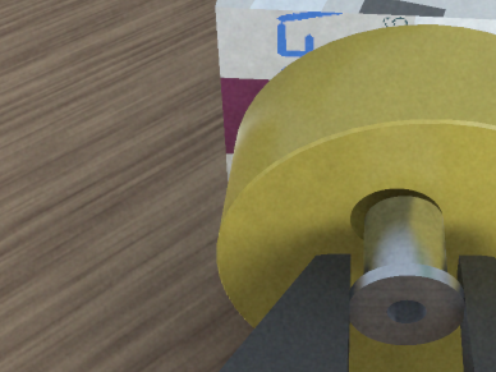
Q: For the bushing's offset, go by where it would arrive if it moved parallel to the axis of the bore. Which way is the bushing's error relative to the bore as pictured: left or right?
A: Right
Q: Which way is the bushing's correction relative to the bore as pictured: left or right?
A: Left
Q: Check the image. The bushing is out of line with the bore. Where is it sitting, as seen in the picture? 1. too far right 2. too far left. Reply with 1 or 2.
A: 1
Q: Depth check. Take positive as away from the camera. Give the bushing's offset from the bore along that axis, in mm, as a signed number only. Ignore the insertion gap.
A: -2
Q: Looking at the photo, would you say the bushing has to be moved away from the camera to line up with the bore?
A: Yes
